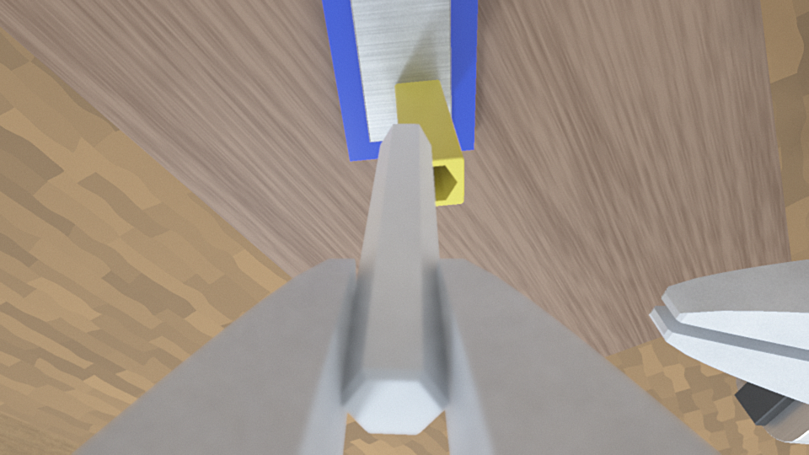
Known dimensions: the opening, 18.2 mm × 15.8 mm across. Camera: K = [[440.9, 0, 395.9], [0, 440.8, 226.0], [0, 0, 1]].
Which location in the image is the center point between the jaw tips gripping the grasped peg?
(396, 286)
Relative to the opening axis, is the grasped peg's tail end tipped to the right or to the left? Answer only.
left
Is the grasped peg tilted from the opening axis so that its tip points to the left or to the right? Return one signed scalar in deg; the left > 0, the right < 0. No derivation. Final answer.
-3
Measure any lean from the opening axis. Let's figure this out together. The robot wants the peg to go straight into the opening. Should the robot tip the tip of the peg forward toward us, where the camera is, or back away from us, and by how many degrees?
Forward toward us, 6 degrees.
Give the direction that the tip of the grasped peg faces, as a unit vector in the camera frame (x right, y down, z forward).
[0.04, -0.54, 0.84]
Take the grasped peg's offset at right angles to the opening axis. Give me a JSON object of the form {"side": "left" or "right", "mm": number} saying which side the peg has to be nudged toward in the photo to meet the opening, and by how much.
{"side": "right", "mm": 7.8}
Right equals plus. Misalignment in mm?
-7.8 mm
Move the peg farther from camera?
Yes
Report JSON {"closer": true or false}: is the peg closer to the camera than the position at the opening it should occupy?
{"closer": true}
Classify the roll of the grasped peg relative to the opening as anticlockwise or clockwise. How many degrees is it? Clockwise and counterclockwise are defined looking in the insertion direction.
clockwise, 5°
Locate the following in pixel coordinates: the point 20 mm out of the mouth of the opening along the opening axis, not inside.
(439, 216)
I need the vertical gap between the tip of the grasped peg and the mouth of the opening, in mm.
1.9 mm
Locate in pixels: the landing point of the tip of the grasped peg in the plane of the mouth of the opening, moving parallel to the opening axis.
(405, 141)
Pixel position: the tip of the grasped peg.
(405, 143)
